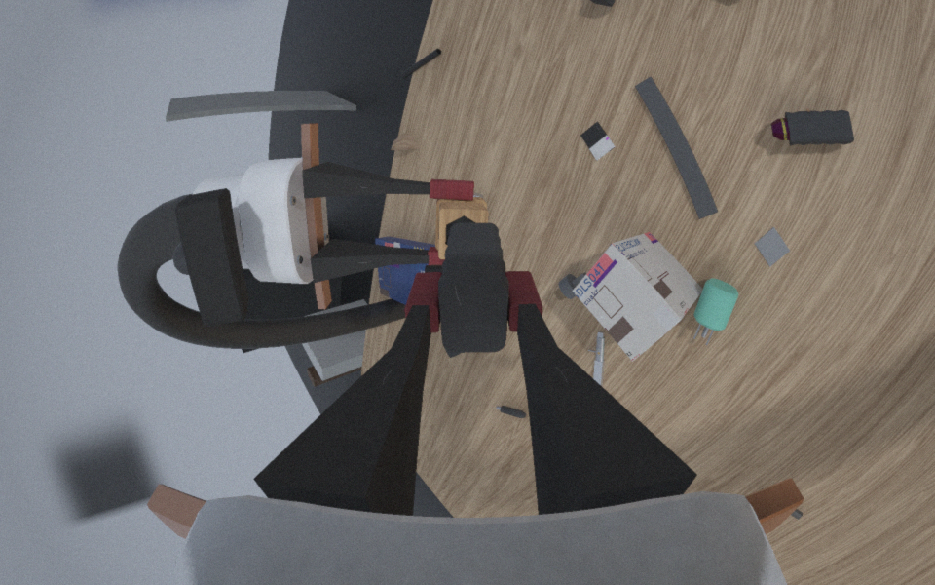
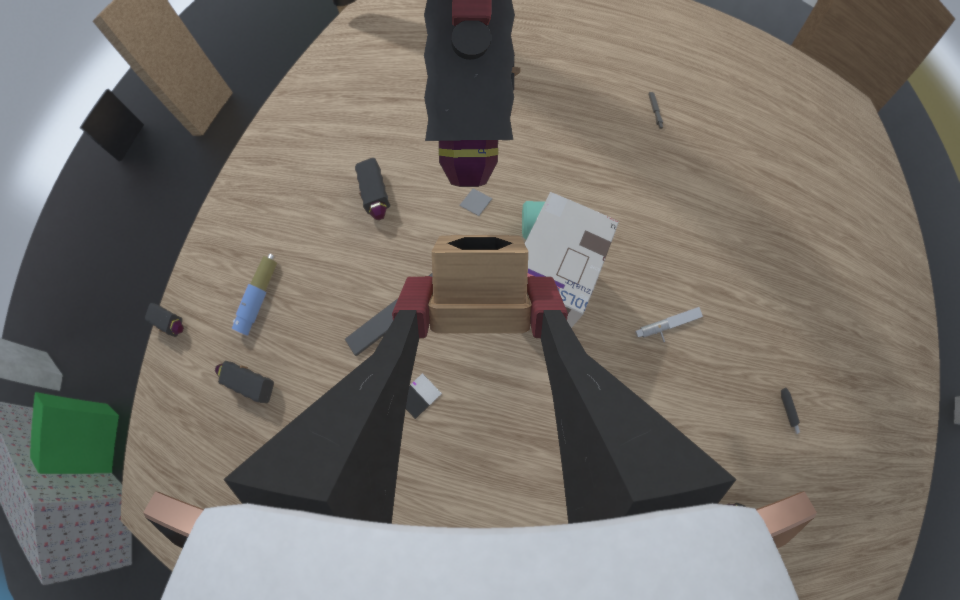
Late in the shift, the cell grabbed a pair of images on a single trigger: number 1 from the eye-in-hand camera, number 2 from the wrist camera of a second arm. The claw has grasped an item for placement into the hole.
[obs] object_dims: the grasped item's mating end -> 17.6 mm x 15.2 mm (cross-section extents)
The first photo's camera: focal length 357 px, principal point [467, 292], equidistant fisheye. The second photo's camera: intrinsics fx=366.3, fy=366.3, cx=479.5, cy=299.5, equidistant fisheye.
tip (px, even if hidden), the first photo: [474, 240]
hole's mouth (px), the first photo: [463, 234]
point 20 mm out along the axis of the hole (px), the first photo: [466, 248]
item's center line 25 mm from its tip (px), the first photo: [474, 260]
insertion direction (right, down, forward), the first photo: [-0.09, -0.46, 0.88]
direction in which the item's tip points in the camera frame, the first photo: [0.02, -0.46, 0.89]
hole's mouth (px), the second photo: [480, 242]
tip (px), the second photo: [468, 184]
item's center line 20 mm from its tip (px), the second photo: [468, 118]
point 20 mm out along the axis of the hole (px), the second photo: [480, 176]
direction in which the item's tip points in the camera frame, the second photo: [0.00, 0.89, 0.46]
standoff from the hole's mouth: 17.5 mm
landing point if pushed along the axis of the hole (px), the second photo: [469, 240]
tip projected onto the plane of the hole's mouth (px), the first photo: [470, 228]
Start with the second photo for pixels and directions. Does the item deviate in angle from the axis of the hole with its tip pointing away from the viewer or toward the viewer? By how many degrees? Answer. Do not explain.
6° away
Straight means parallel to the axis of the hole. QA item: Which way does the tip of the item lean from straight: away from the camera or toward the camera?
The tip leans 6° away from the camera.
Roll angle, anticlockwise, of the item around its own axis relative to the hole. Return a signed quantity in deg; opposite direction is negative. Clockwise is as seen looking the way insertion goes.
4
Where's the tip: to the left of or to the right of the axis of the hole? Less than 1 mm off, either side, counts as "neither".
left
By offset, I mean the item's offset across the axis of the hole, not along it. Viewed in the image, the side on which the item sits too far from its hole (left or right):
Left
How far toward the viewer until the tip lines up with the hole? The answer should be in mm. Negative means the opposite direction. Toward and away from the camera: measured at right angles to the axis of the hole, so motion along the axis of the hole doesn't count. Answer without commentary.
3.8
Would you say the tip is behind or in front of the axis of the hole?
behind
